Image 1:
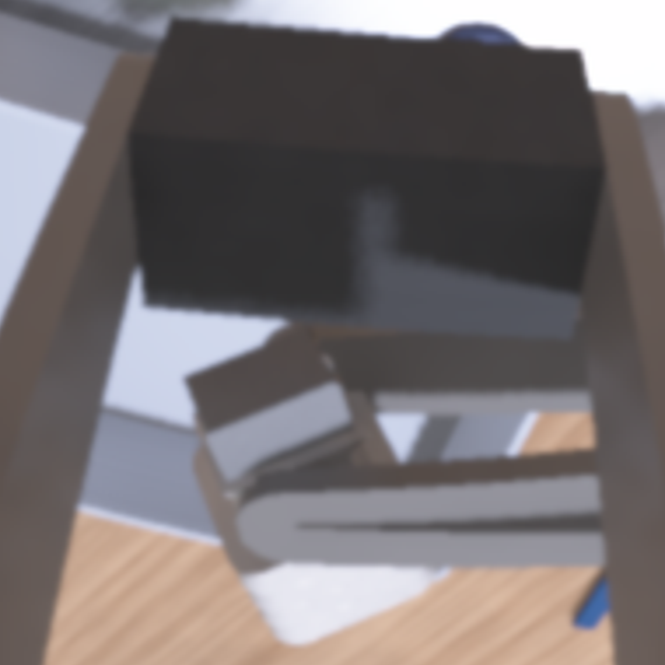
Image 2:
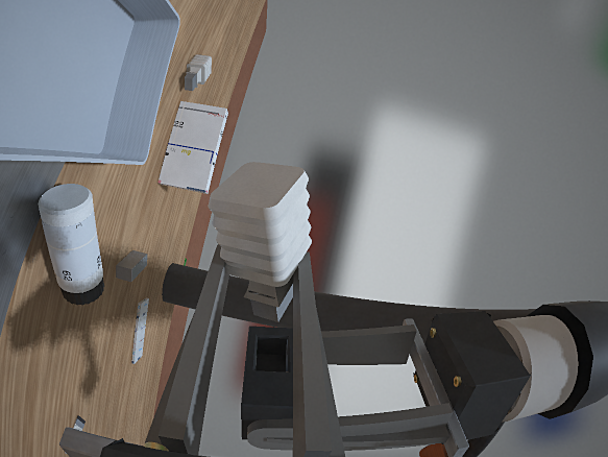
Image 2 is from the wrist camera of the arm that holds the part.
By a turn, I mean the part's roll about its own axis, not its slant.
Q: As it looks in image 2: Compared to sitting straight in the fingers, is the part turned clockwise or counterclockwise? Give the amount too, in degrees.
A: 23.0 degrees clockwise
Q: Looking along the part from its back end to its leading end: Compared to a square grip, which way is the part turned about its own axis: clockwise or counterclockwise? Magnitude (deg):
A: 23.0 degrees clockwise
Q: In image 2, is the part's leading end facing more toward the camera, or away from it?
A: away
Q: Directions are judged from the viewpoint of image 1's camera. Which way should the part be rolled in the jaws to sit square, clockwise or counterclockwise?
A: clockwise
